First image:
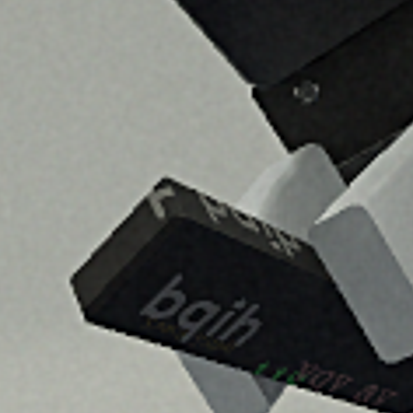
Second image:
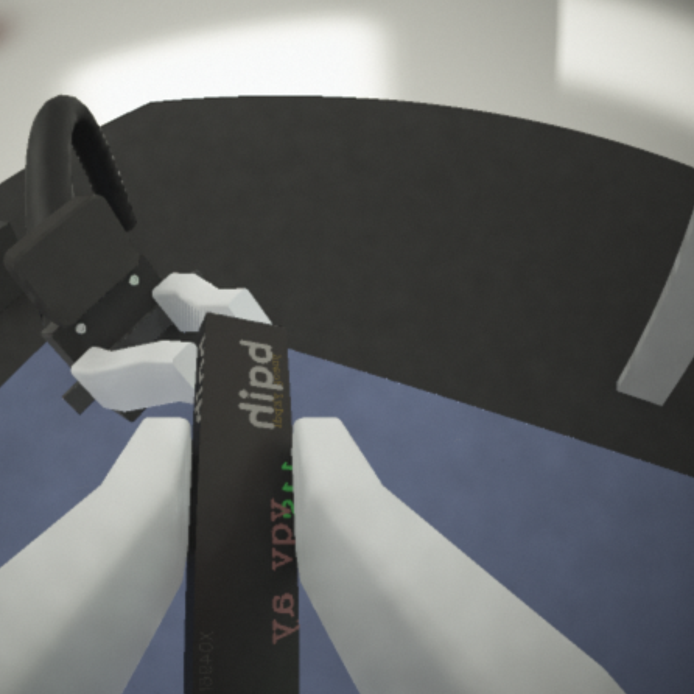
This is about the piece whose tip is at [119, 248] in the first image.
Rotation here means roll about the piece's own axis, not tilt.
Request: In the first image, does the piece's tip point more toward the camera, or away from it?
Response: Toward
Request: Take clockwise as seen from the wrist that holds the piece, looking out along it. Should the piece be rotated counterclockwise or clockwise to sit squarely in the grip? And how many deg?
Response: 18.4 degrees counterclockwise
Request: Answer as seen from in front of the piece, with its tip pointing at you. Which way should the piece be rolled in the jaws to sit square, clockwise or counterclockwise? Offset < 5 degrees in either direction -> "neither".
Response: Clockwise
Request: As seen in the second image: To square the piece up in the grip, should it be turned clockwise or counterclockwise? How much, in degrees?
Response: 18.4 degrees counterclockwise
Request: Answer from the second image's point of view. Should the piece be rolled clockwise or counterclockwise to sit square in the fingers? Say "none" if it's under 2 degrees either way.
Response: Counterclockwise
